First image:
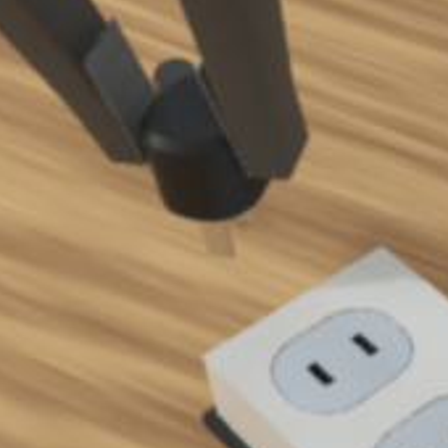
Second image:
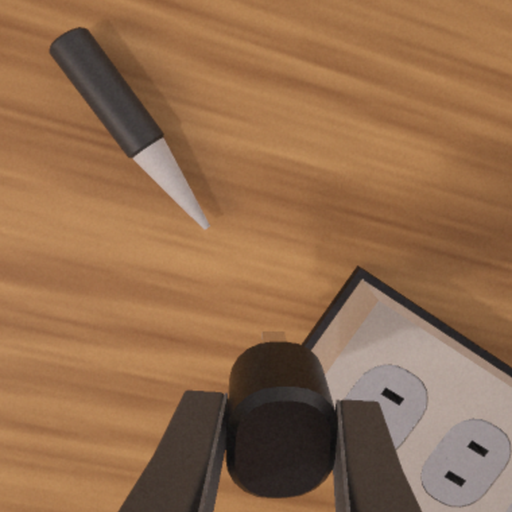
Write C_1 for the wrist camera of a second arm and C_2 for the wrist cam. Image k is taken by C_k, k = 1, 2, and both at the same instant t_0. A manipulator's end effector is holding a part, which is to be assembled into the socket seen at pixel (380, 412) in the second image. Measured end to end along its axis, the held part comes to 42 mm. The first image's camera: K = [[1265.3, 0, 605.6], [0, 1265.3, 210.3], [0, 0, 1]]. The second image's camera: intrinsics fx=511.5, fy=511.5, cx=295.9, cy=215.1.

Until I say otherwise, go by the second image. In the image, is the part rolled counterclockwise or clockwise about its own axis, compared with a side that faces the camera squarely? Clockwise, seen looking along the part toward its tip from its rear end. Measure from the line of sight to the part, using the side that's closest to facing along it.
clockwise
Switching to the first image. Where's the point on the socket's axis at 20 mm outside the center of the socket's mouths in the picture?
[334, 300]
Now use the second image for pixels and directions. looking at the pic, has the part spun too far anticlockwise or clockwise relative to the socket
anticlockwise
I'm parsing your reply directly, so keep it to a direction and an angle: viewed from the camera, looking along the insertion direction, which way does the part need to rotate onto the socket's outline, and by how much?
clockwise 31.8°
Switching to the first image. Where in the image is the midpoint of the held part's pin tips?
[233, 236]
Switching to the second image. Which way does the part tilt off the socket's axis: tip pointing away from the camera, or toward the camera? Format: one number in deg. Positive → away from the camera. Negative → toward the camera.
-2.1
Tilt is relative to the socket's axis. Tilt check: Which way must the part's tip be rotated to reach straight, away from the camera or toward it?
The tip must be rotated 2.1° away from the camera.
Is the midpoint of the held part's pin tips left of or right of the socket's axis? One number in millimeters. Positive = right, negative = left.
-25.2
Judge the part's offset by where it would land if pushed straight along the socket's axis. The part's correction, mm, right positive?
25.2 mm
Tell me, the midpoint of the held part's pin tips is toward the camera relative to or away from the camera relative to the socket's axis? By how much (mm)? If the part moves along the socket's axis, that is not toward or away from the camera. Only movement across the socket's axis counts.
34.8 mm toward
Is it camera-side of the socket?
Yes.
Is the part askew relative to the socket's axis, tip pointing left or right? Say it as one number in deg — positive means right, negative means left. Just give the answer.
1.2
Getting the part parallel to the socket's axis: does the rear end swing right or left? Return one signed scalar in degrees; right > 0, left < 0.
1.2
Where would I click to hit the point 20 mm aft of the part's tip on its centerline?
[276, 392]
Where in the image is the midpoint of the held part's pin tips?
[272, 354]
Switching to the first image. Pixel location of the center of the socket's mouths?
[342, 359]
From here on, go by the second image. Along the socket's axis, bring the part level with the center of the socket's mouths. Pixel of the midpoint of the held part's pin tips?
[270, 342]
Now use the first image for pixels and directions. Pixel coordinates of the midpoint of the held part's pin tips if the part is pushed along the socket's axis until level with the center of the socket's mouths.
[238, 259]
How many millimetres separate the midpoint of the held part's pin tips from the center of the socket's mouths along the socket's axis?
8.1 mm
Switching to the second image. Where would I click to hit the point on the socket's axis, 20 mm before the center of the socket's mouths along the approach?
[400, 451]
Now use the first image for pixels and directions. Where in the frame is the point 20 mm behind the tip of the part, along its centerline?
[217, 177]
